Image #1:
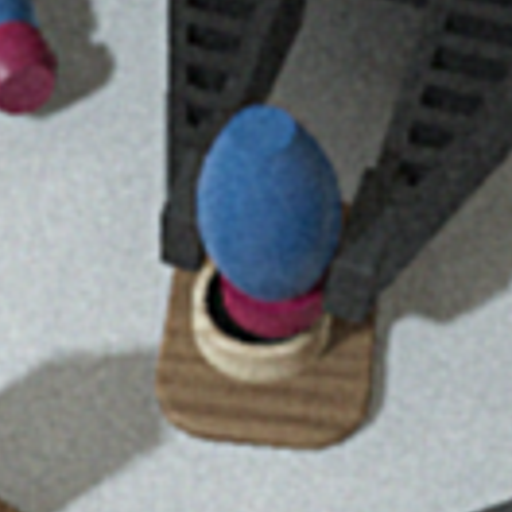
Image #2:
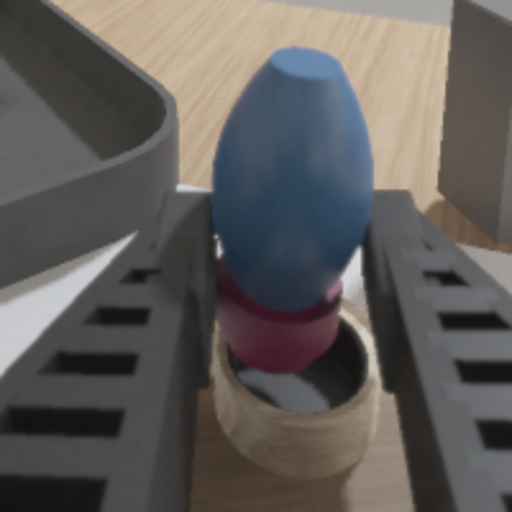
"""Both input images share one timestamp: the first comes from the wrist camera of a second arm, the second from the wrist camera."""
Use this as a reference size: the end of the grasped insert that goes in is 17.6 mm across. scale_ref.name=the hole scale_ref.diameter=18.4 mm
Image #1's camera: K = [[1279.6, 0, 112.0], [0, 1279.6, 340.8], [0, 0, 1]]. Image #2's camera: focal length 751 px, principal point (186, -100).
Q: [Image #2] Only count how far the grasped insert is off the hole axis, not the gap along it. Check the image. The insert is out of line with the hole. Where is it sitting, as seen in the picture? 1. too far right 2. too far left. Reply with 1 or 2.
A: 2

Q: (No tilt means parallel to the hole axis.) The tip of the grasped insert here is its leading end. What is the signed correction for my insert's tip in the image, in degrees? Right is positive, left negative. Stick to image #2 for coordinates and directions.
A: 4°

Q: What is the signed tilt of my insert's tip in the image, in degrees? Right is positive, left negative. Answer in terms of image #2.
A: -4°

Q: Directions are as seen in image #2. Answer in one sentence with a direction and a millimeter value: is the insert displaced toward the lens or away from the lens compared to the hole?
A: It is displaced 1.1 mm away from the lens.
